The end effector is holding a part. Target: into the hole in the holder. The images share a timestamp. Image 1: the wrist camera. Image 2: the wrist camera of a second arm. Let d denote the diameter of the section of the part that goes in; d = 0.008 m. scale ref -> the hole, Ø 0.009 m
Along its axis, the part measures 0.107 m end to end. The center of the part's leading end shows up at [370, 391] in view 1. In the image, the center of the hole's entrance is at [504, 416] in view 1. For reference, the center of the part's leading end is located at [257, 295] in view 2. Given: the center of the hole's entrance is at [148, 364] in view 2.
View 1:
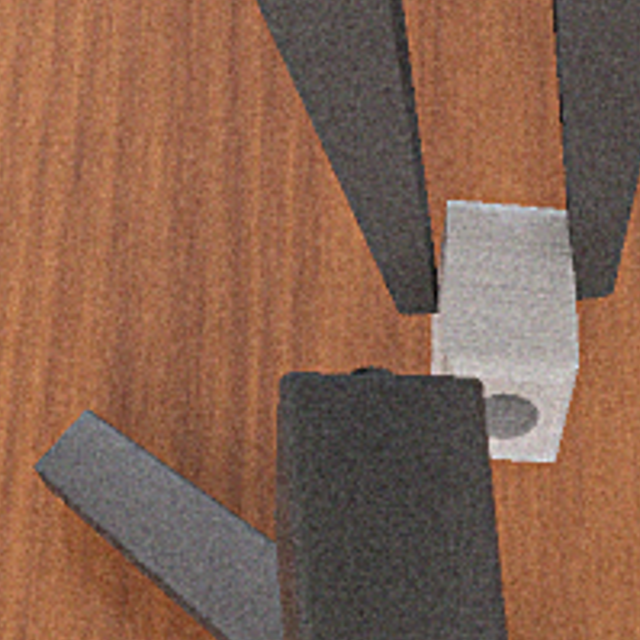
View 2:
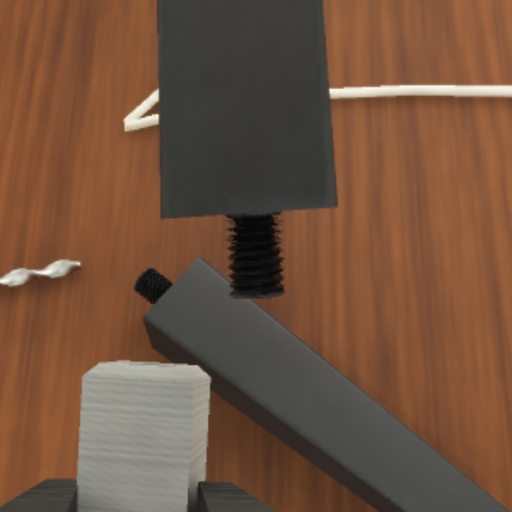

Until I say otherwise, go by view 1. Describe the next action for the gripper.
Tilt the part's tail end 6 deg left and 10 deg away from the camera, pivoting on its tip. Shift the part 0.0166 m right and 0.0164 m away from the camera. Then slide it straight in.
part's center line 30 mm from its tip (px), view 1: [385, 568]
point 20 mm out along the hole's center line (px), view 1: [505, 540]
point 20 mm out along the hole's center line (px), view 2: [155, 241]
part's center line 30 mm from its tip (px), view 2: [246, 71]
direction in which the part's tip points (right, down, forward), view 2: [0.07, 0.98, 0.17]
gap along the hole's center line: 0.0111 m
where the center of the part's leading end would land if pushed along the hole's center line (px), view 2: [252, 374]
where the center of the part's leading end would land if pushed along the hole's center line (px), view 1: [374, 324]
